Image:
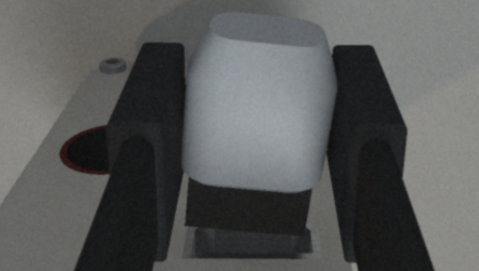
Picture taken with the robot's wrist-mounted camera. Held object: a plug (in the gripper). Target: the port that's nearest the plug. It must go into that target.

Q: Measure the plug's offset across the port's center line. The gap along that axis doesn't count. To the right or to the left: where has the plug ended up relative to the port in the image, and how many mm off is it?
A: To the left, 1.1 mm

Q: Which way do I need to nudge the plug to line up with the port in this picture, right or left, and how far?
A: Right, 1.1 mm

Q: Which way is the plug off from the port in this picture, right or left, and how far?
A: Left, 1.1 mm

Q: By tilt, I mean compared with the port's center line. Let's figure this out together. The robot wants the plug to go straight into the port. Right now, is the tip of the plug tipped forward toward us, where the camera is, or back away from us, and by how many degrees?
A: Back away from us, 6 degrees.

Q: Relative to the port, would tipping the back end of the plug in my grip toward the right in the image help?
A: No

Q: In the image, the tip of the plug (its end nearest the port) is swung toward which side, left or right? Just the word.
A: left

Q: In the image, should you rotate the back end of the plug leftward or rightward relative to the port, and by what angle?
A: Leftward, 5°
